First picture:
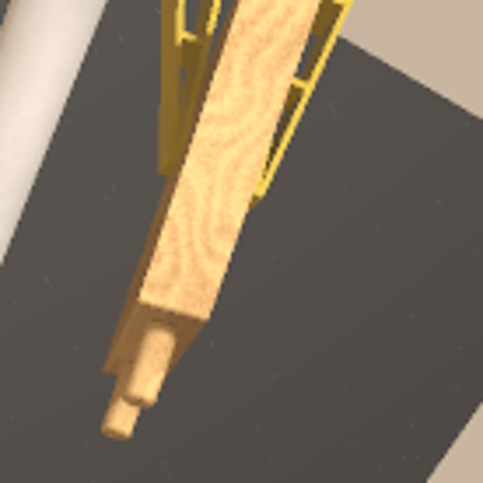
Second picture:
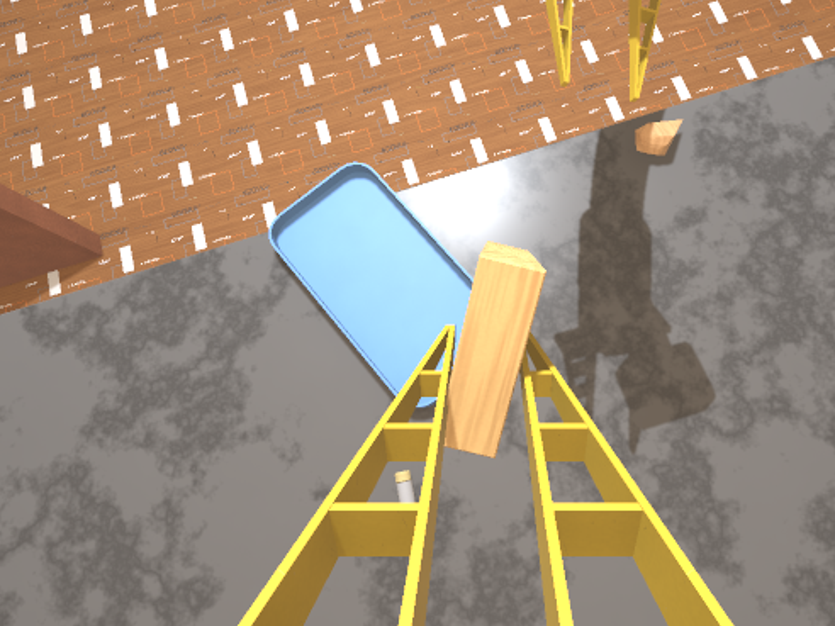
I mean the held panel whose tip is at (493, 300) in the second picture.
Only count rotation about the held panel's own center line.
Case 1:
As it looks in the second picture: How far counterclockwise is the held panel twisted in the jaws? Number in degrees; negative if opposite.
-14
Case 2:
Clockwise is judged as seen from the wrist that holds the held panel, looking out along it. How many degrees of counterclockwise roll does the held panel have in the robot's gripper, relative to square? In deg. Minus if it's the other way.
-14
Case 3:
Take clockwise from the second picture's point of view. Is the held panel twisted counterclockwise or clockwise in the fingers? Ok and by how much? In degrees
Clockwise, 14°
